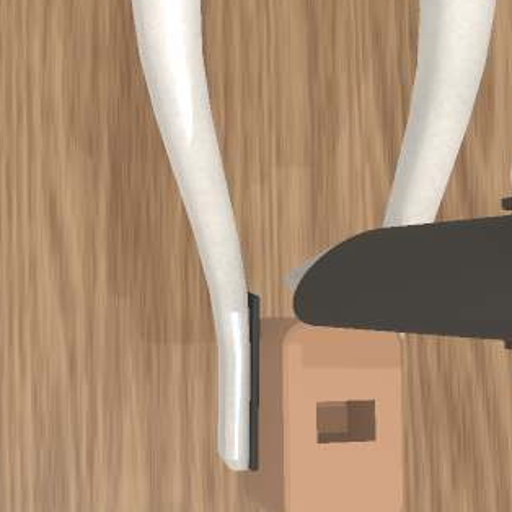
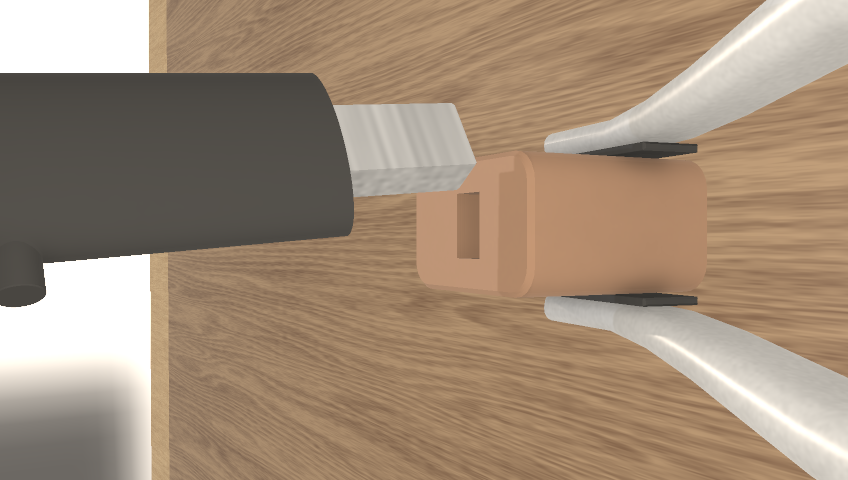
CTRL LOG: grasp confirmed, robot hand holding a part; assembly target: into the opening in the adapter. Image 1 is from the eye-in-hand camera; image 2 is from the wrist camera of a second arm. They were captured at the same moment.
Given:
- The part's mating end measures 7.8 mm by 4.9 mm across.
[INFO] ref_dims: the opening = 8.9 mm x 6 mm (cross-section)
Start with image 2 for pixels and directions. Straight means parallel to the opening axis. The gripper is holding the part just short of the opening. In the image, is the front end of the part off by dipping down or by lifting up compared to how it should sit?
up
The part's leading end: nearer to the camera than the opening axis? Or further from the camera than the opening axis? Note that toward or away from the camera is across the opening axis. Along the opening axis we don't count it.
Nearer
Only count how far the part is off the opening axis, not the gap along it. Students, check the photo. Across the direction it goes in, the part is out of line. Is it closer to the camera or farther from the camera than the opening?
Closer
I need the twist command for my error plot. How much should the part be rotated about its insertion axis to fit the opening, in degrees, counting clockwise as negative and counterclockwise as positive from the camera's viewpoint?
-30°
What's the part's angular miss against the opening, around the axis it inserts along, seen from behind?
30 degrees counterclockwise
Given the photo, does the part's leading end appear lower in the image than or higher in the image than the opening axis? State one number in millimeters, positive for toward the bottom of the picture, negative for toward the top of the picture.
-9
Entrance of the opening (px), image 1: [346, 421]
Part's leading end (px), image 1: [314, 277]
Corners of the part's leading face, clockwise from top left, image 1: [282, 276], [329, 247], [346, 278], [300, 307]
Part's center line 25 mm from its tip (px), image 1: [388, 275]
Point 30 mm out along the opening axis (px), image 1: [414, 441]
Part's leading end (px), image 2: [457, 146]
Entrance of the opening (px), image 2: [467, 225]
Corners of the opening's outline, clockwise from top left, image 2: [457, 193], [479, 191], [479, 259], [457, 258]
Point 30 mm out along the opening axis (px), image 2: [248, 223]
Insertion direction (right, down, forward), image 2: [0.89, 0.00, 0.46]
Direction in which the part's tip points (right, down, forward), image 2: [0.89, -0.09, 0.44]
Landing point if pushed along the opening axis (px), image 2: [559, 152]
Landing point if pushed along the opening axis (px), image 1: [290, 279]
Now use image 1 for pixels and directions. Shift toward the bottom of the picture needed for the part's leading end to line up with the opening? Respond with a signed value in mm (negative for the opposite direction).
19
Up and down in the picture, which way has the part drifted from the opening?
Up
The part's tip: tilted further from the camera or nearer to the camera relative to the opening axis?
Nearer
